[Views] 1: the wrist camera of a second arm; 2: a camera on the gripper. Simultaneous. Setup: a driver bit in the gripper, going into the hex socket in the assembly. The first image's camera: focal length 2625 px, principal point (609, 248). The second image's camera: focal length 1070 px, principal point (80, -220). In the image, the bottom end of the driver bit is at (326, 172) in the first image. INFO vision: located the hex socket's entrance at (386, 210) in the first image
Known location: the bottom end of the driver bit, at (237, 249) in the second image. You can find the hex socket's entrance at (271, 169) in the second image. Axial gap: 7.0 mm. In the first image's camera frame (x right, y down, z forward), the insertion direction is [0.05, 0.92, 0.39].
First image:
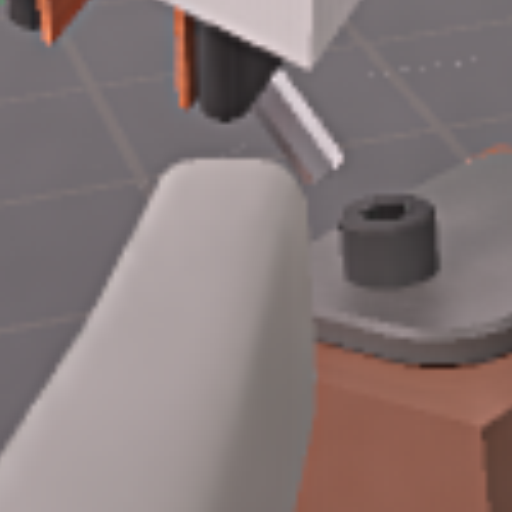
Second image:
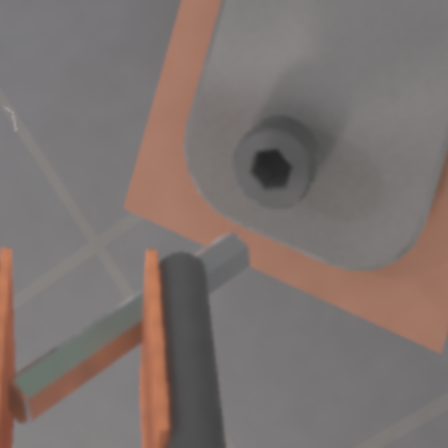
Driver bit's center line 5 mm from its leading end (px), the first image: (297, 132)
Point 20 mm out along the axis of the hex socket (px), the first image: (369, 25)
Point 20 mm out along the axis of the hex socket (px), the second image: (230, 223)
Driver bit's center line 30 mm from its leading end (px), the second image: (45, 382)
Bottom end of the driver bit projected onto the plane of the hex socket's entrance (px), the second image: (251, 228)
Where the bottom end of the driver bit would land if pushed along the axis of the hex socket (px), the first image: (332, 237)
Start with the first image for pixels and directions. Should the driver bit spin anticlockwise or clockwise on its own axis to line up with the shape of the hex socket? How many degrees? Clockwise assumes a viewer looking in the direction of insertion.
Clockwise, 18 degrees
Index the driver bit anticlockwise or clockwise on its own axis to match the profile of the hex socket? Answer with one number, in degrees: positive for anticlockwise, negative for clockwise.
-18
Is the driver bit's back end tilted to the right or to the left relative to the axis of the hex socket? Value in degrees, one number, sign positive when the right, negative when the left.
-29
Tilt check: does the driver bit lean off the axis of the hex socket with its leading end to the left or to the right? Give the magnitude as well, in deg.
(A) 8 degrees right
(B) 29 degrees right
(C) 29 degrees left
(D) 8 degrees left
B
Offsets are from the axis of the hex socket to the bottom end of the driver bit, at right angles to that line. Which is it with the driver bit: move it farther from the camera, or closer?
Move it farther from the camera, 5.8 mm.
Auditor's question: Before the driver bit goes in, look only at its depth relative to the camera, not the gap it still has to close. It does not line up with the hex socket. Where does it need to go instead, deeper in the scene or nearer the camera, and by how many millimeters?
Deeper in the scene, 5.8 mm
